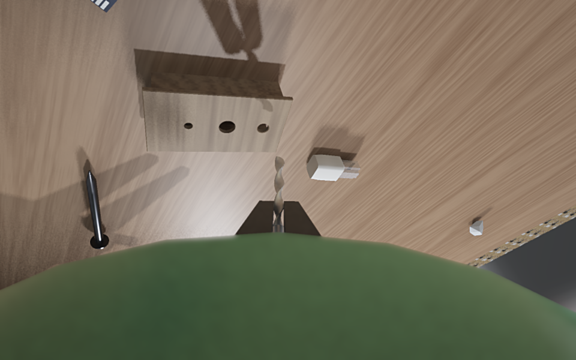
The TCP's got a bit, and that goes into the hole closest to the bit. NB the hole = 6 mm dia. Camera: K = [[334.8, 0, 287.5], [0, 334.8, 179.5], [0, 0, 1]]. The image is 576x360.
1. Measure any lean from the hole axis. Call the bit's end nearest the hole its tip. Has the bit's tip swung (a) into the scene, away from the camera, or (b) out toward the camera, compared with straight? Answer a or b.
a
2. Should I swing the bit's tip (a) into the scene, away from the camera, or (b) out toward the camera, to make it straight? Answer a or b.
b
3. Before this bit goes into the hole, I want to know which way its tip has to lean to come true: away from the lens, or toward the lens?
Toward the lens
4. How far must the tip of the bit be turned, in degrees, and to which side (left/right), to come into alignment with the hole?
13.1 degrees, left
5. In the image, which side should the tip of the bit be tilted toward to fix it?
Left
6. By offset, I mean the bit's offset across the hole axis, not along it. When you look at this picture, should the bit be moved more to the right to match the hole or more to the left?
left
